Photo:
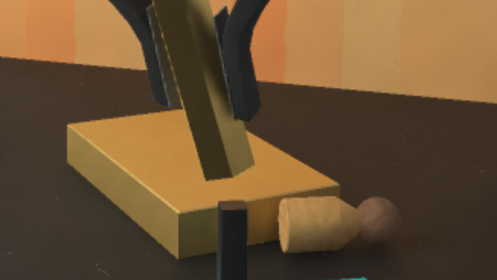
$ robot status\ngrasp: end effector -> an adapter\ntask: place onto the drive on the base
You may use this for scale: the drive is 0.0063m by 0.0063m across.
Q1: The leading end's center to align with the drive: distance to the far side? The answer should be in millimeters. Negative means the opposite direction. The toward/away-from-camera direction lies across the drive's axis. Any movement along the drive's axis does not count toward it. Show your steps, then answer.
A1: Leading end at [228, 168], drive at [232, 204]
Gap along the axis ≈ 8.2 mm
Pushed straight on, it lands at [227, 200]
Its miss has a component of 4.0 px to the far side
Scale that way ≈ 1.46 px/mm
Offset = 4.0 / 1.46 = 2.7 mm
So: -2.7

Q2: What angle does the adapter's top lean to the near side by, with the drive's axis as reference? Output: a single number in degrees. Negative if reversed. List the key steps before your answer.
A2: If it were straight, the adapter would be seen about 71° from end-on
It's seen about 69° from end-on
Its top leans 71 - 69 = 2° to the near side, so its leading end points to the far side
So: 2

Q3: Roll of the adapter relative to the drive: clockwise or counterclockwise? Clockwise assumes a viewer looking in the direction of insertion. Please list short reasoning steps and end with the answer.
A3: Across its leading end, its midline runs from [206, 180] to [248, 156]
Matched to the drive, that would run from [201, 177] to [254, 159]
So it's rolled about 30° counterclockwise
So: Counterclockwise

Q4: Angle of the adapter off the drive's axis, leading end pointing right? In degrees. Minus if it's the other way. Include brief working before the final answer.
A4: Leading end at [228, 168]
30 mm back along its center line: [195, 53]
If it were straight, that would be at [229, 47]
The difference has a component of 34.2 px left
At about 4.15 px/mm, that's 34.2 / 4.15 = 8.2 mm
Its top leans asin(8.2 / 30) = 16° that way, so its leading end points right
So: 16

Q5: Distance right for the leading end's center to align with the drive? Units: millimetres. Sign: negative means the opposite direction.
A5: 1.3

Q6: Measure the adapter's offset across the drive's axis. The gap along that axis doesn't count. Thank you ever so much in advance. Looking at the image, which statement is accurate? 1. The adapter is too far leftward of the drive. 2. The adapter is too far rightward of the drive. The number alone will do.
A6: 1
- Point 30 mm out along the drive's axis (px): [234, 83]
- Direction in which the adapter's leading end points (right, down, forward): [0.26, 0.96, 0.14]
